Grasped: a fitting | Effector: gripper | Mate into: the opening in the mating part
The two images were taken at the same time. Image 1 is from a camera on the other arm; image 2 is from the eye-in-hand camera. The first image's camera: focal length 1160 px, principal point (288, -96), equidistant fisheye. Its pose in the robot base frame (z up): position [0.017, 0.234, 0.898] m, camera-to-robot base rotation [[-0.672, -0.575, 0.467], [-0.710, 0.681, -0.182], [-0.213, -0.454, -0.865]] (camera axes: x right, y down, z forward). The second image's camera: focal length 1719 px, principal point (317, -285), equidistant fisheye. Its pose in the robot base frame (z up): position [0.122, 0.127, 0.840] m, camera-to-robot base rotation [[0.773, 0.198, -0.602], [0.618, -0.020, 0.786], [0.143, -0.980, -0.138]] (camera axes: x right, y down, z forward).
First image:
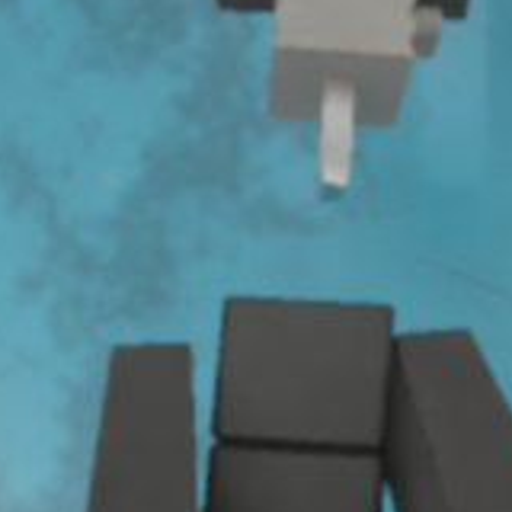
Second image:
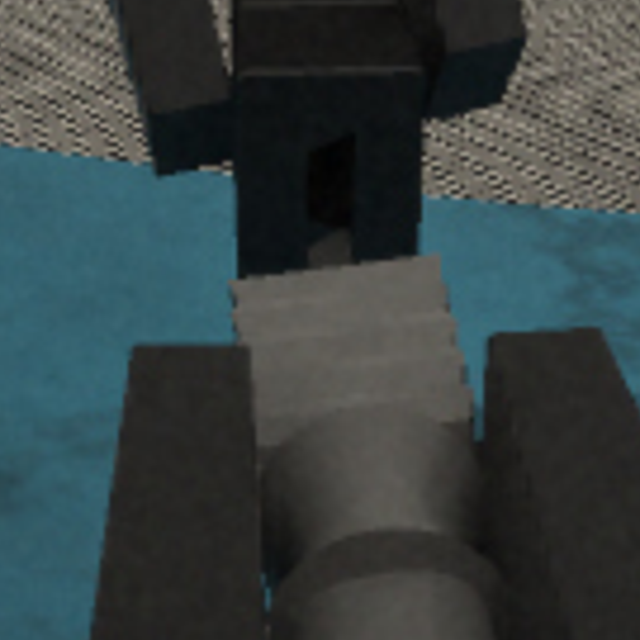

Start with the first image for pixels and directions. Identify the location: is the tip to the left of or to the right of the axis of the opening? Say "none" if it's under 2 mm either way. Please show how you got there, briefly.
Tip at (332, 192), opening at (313, 323)
Gap along the axis ≈ 14.0 mm
Pushed straight in, it lands at (323, 322)
Its miss has a component of 9.6 px to the right
Scale that way ≈ 9.91 px/mm
Offset = 9.6 / 9.91 = 1.0 mm
Answer: none
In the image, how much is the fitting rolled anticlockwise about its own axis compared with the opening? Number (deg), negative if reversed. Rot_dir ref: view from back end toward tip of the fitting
6
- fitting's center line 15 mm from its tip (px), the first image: (338, 67)
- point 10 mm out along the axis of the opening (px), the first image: (320, 231)
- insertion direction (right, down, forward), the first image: [-0.08, 0.84, -0.54]
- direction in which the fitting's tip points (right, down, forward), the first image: [-0.06, 0.80, -0.59]
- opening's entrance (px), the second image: (329, 185)
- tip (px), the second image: (329, 263)
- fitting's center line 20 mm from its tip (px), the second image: (356, 429)
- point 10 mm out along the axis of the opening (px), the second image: (338, 245)
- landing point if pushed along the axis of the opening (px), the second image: (318, 176)
